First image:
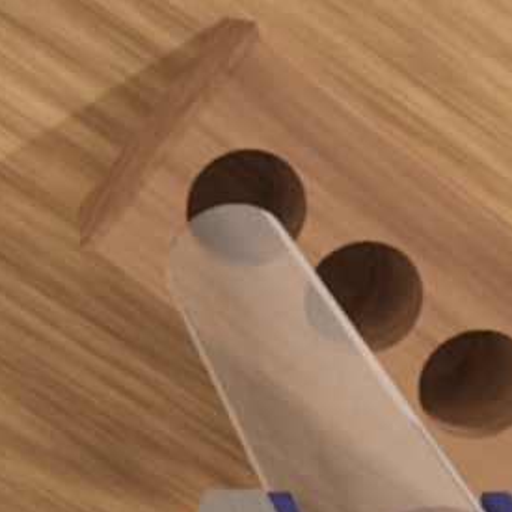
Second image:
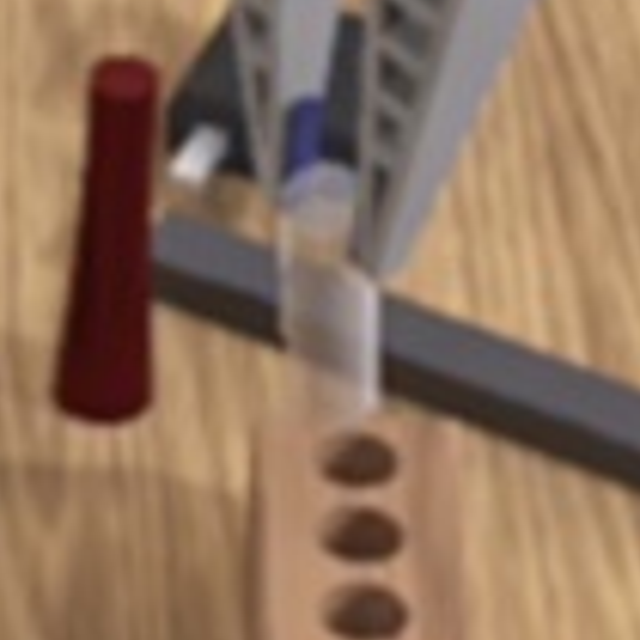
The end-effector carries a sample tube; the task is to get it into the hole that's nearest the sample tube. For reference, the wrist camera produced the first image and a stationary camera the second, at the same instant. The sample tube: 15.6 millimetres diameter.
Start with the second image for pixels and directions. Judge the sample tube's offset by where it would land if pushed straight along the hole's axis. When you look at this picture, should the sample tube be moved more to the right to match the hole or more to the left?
right
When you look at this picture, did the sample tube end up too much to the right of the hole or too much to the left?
left
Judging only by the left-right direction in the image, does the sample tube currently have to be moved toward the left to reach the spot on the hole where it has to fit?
No
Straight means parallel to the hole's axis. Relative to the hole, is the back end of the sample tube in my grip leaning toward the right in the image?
No
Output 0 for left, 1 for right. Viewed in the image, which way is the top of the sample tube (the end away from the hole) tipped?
0
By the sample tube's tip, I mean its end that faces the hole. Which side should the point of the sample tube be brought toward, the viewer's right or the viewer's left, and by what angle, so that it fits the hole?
The viewer's left, 5°
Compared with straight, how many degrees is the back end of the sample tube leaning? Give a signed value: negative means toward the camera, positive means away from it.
-17°
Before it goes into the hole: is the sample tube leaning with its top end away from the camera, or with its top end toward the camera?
toward
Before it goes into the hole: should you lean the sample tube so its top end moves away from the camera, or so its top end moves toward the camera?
away
